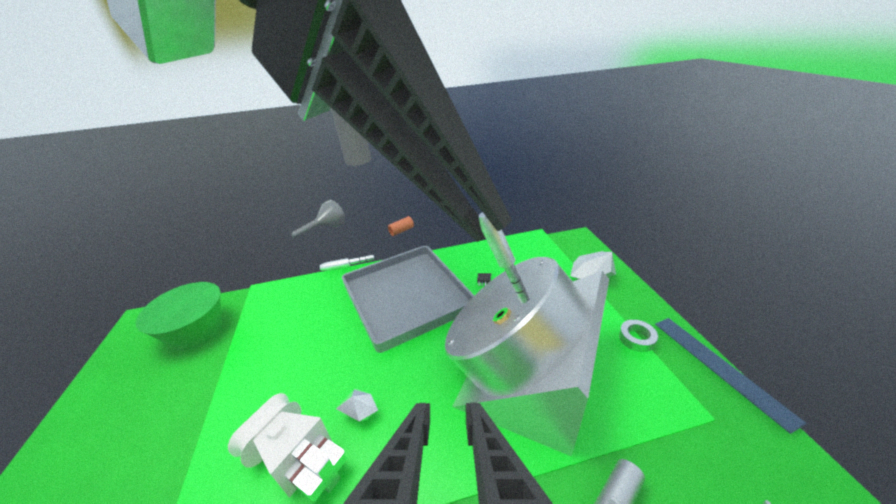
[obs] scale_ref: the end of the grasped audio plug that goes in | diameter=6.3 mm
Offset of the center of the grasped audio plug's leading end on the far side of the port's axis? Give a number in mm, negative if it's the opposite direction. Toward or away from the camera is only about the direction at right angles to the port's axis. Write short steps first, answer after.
Leading end at [525, 300], port at [500, 314]
Gap along the axis ≈ 4.9 mm
Pushed straight in, it lands at [530, 306]
Its miss has a component of 13.4 px toward the camera
Scale that way ≈ 0.64 px/mm
Offset = 13.4 / 0.64 = 20.9 mm
So: -20.9
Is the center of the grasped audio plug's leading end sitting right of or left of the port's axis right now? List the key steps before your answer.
Leading end at [525, 300], port at [500, 314]
Gap along the axis ≈ 4.9 mm
Pushed straight in, it lands at [530, 306]
Its miss has a component of 27.6 px right
Scale that way ≈ 1.57 px/mm
Offset = 27.6 / 1.57 = 17.6 mm
So: Right
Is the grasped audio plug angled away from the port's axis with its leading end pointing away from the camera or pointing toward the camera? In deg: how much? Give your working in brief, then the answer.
If it were straight, the grasped audio plug would be seen about 67° from end-on
It's seen about 51° from end-on
Its tail end leans 67 - 51 = 16° toward the camera, so its leading end points away from the camera
So: 16 deg away
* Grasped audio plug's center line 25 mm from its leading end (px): [510, 269]
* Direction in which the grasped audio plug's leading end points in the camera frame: [0.44, 0.78, 0.44]
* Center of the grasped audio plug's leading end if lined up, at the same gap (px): [495, 309]
